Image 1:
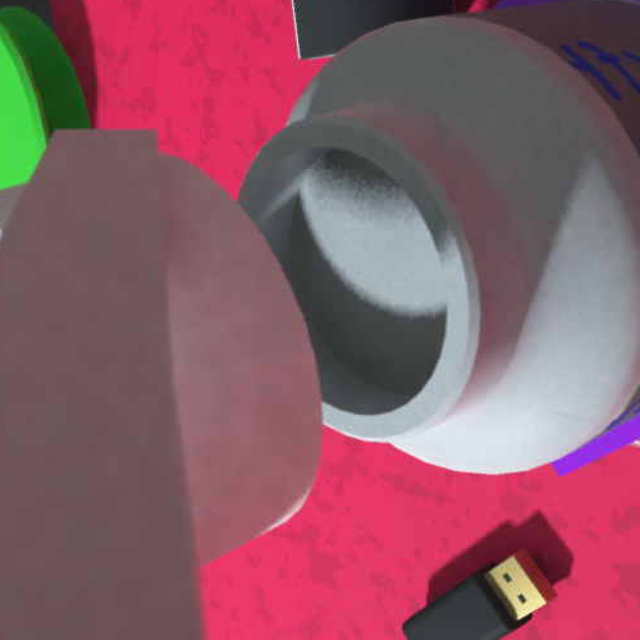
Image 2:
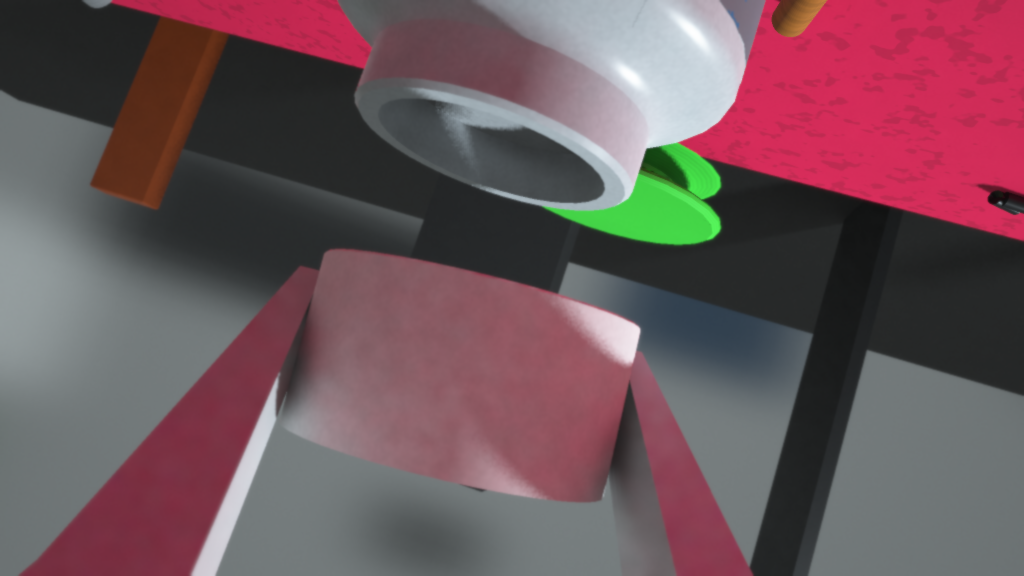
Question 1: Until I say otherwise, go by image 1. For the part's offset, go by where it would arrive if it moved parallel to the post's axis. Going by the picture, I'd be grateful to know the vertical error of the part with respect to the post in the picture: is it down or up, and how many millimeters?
Down, 1 mm
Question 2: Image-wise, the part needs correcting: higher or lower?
Higher
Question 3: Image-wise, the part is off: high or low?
Low
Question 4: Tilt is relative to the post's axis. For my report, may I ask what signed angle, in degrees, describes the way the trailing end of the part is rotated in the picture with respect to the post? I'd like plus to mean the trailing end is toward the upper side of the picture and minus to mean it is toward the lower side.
-3.2°
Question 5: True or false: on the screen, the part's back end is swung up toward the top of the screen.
False
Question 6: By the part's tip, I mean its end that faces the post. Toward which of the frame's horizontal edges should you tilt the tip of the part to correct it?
Toward the bottom edge
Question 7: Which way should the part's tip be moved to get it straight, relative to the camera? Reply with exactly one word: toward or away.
away
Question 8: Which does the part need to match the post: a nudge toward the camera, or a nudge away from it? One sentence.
It needs a nudge toward the camera.
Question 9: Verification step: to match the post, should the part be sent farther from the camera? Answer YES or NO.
NO
